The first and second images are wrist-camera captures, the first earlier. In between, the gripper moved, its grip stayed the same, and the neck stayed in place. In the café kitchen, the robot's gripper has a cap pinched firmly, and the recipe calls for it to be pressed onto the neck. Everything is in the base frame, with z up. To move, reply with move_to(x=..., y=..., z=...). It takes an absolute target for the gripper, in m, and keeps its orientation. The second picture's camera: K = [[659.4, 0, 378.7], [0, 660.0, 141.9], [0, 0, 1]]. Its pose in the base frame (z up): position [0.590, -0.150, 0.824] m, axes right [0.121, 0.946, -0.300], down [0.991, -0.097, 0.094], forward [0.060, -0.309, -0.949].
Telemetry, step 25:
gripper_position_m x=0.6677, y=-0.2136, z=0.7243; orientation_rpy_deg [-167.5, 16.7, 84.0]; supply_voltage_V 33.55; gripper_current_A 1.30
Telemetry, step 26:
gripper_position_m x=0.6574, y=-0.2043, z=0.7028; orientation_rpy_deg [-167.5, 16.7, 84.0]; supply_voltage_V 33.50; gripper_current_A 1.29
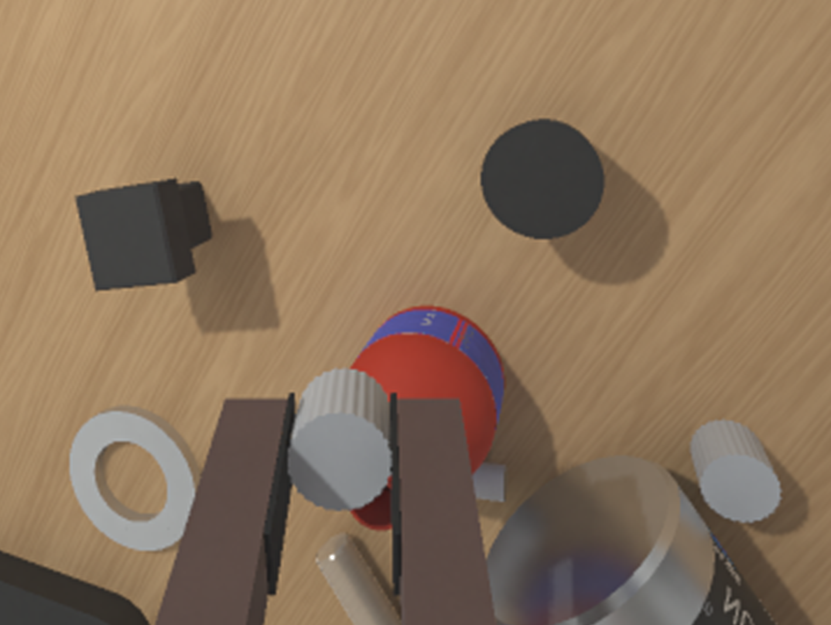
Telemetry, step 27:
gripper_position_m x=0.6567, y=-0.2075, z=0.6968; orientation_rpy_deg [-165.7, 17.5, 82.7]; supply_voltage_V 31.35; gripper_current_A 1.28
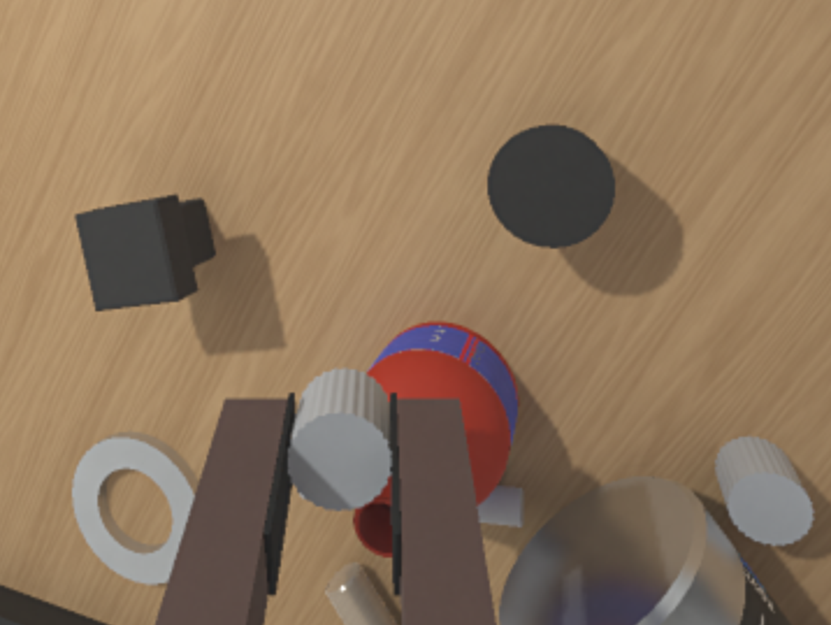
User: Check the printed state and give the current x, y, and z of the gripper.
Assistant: x=0.6567, y=-0.2075, z=0.6968
